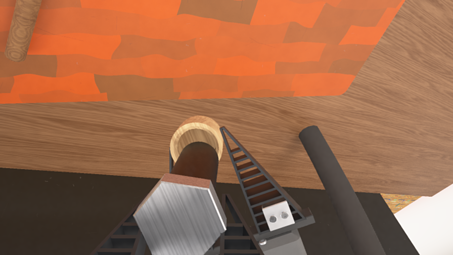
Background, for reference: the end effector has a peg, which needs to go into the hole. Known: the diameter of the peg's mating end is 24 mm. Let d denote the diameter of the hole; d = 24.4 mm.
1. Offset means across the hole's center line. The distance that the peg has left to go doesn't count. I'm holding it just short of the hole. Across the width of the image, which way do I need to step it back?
To the left.

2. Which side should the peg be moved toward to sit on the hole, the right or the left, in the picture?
left

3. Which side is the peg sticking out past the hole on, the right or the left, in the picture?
right

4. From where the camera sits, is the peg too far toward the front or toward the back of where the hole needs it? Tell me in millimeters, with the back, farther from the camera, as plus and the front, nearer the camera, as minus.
+4.4 mm

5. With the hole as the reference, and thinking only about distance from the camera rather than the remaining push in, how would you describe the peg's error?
Further from the camera than the target

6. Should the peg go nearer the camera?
Yes
